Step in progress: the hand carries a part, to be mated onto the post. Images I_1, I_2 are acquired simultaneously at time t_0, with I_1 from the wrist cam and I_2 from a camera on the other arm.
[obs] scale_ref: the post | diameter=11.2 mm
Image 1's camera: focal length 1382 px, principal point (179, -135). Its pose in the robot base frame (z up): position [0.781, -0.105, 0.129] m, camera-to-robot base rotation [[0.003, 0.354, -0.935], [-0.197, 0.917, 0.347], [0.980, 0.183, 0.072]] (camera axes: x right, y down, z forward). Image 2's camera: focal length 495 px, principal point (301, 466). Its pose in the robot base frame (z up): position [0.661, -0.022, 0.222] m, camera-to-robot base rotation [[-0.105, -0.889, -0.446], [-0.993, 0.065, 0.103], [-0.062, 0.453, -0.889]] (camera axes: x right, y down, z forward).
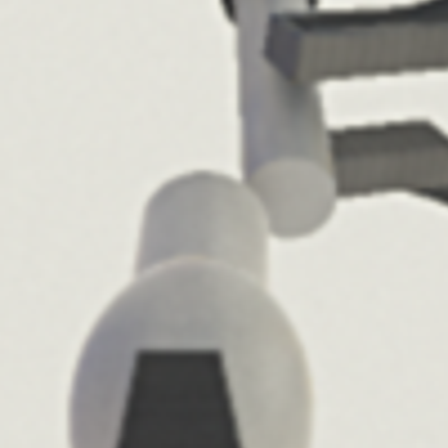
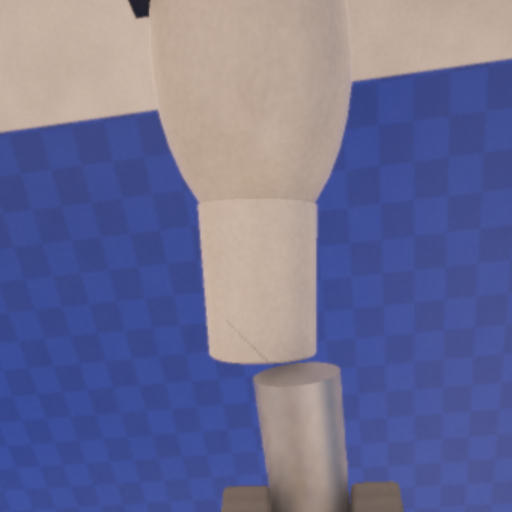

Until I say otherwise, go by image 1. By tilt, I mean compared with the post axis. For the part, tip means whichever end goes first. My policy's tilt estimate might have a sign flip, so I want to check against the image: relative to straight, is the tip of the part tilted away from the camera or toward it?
The tip is tilted away from the camera.

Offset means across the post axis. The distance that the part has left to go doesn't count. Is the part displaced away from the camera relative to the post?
Yes

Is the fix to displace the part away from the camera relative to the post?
No
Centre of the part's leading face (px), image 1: (204, 228)
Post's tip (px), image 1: (289, 199)
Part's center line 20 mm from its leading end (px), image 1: (197, 326)
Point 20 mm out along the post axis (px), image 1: (300, 310)
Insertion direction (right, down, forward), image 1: [0.02, -0.35, 0.94]
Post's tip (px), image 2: (296, 373)
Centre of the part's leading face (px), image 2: (263, 354)
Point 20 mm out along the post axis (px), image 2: (277, 196)
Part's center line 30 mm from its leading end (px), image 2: (253, 103)
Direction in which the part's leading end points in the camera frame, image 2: [0.01, 0.92, 0.38]
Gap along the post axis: 0.9 mm
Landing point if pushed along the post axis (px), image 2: (264, 360)
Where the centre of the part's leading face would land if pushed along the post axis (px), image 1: (204, 223)
